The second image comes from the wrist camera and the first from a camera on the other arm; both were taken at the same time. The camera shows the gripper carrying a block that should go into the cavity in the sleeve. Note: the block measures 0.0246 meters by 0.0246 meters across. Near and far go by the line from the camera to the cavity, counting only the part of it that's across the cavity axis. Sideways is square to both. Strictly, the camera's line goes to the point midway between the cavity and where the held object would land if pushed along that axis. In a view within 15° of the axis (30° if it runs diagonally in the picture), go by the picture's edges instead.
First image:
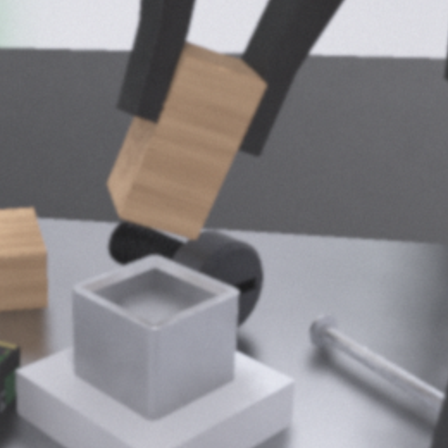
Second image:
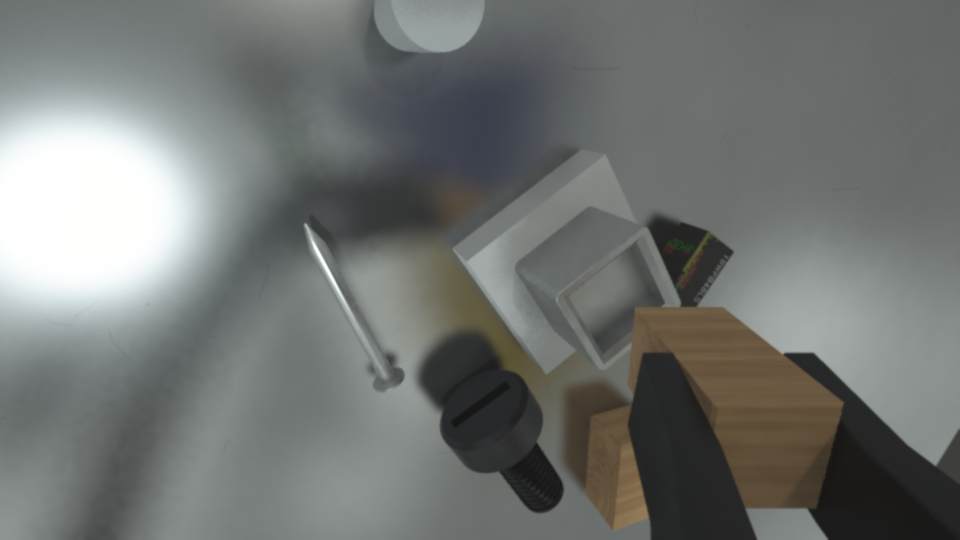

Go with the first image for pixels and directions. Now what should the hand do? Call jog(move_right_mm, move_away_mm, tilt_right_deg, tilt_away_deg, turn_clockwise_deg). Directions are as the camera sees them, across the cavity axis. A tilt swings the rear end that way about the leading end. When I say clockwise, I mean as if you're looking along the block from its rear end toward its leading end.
jog(1.8, -3.9, -21, -1, -33)
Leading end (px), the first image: (149, 213)
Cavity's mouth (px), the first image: (154, 288)
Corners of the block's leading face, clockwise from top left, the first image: (108, 187), (176, 208), (192, 239), (120, 218)
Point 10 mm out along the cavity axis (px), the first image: (154, 258)
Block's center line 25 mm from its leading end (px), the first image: (181, 138)
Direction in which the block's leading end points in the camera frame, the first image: [-0.34, 0.88, 0.33]
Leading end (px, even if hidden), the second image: (672, 345)
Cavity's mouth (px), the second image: (622, 302)
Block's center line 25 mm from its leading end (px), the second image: (710, 390)
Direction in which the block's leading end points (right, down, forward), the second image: [0.00, -0.31, 0.95]
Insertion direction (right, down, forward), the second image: [-0.36, -0.34, 0.87]
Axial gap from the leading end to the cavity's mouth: 23.3 mm
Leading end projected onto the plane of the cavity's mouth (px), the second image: (623, 313)
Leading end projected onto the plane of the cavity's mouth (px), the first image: (148, 282)
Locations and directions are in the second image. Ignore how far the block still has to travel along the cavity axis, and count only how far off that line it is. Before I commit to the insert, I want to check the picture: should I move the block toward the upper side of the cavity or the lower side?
Move it toward the upper side in the picture.
